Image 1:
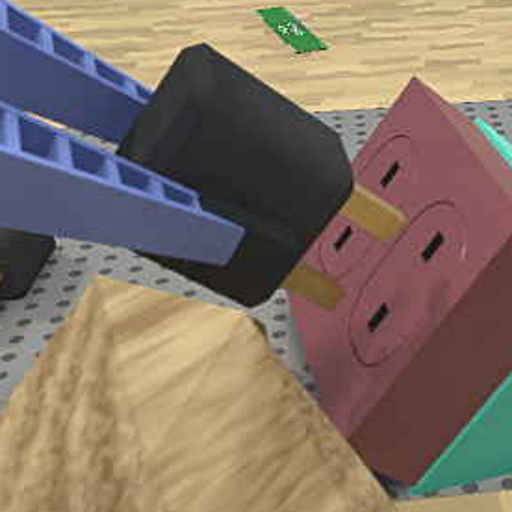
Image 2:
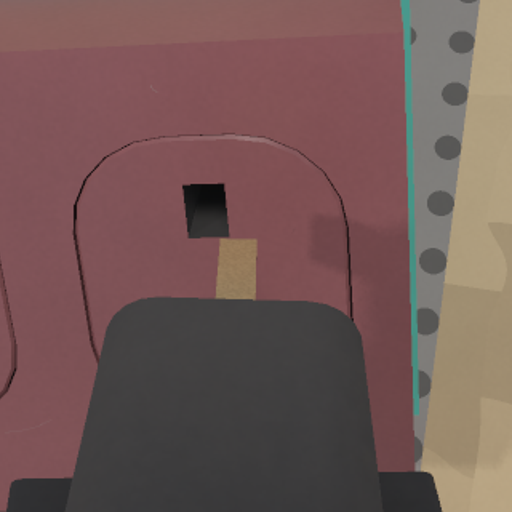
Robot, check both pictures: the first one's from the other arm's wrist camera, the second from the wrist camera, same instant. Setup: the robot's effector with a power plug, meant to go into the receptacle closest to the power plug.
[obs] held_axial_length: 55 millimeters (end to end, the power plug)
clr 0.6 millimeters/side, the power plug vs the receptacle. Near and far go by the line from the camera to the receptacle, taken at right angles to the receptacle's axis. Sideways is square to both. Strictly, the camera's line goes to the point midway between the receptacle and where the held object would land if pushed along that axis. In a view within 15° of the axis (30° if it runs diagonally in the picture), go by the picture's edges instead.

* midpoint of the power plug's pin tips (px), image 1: (367, 264)
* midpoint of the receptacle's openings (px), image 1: (404, 283)
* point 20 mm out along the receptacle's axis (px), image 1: (336, 241)
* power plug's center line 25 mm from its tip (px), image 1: (274, 211)
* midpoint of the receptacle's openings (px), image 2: (214, 288)
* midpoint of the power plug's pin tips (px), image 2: (237, 344)
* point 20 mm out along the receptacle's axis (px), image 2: (194, 386)
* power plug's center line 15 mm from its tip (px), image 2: (233, 428)
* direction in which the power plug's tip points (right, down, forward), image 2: [0.07, -0.41, 0.91]
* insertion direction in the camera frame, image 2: [0.13, -0.41, 0.90]
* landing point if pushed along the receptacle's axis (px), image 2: (246, 285)
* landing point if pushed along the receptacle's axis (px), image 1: (409, 290)

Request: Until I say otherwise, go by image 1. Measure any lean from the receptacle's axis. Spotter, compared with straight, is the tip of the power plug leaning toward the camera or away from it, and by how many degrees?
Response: Away from the camera, 4°

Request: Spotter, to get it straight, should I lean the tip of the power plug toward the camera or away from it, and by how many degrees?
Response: Toward the camera, 4°

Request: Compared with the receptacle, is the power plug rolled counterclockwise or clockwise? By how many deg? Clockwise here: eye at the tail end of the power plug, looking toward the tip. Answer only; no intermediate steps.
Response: clockwise, 5°

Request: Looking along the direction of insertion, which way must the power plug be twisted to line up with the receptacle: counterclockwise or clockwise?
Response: counterclockwise

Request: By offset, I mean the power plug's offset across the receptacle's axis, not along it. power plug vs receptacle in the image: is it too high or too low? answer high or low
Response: low

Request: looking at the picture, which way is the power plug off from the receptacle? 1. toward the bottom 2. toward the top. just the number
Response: 1

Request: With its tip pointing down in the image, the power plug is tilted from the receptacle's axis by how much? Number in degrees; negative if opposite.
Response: -1

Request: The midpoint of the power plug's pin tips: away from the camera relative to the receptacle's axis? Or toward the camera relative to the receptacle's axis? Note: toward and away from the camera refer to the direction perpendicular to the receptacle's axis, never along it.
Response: toward

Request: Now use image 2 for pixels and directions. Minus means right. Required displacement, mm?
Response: 4 mm

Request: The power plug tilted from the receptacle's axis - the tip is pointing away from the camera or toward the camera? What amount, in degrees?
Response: away, 1°
